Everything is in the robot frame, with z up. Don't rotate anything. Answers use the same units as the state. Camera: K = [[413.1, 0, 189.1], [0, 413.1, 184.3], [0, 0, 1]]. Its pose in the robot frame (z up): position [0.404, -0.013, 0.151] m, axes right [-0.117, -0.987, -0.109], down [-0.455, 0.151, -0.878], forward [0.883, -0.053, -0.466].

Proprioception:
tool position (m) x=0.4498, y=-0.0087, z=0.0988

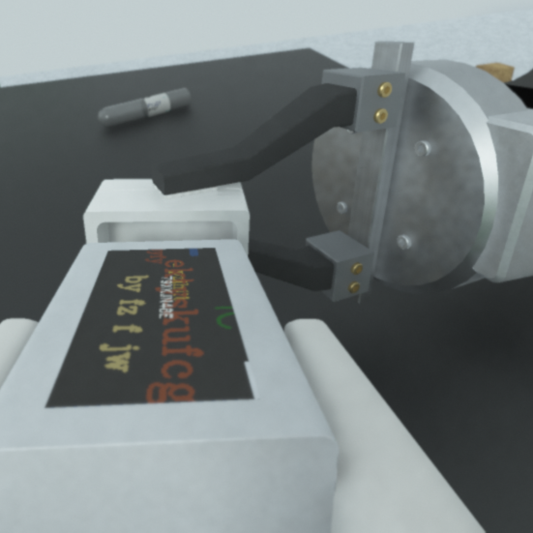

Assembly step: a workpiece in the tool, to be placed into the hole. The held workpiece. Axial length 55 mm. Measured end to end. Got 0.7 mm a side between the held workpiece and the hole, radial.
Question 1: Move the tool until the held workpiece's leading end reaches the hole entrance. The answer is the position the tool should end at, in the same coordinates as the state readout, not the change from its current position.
x=0.4664, y=-0.0101, z=0.0928
